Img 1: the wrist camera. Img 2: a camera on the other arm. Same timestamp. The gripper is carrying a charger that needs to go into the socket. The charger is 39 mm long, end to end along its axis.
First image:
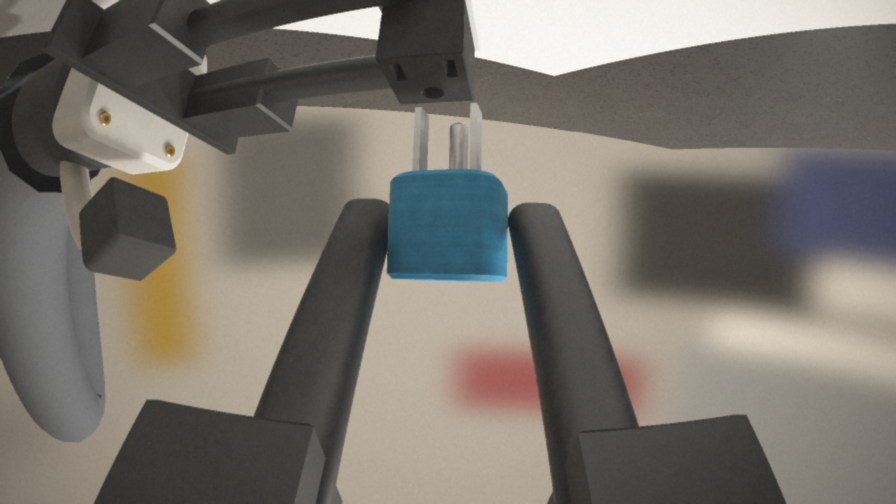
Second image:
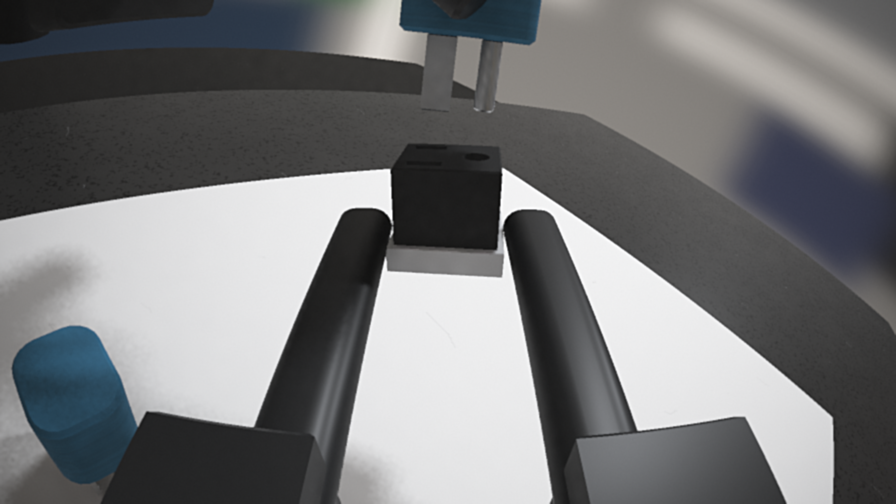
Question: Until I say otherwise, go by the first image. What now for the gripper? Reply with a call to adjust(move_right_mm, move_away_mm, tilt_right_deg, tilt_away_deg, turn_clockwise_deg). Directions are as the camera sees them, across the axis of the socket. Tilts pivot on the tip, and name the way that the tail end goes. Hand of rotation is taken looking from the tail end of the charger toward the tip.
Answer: adjust(-6.7, 0.1, -1, -5, 4)
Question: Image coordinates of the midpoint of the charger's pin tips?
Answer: (454, 116)
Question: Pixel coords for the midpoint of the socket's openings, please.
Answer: (428, 81)
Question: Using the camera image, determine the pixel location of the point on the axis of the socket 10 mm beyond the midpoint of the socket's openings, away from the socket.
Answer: (426, 116)
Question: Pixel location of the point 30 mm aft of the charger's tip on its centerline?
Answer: (450, 241)
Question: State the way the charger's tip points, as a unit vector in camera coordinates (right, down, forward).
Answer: [0.03, -1.00, 0.07]
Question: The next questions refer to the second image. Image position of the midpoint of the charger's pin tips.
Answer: (458, 107)
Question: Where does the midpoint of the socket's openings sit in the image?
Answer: (450, 155)
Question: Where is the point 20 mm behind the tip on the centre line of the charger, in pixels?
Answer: (468, 22)
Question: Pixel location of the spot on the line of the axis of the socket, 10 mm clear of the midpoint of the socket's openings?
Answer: (450, 111)
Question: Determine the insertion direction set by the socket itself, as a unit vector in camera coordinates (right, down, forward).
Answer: [-0.01, 0.88, 0.48]
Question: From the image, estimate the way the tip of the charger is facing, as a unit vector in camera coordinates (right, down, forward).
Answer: [-0.11, 0.86, 0.49]
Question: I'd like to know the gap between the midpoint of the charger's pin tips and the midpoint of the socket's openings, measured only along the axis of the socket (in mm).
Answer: 9.9 mm
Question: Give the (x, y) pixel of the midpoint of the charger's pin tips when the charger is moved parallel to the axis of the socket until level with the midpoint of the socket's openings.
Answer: (457, 148)
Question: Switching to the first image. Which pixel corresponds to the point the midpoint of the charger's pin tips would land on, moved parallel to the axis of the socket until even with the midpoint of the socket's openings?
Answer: (455, 82)
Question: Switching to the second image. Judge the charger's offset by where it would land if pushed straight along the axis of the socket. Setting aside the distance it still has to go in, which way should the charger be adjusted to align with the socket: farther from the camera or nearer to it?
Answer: Nearer
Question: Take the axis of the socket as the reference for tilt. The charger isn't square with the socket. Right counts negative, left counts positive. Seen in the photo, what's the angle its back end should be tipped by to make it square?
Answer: 5°
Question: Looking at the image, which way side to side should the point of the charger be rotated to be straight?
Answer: Right
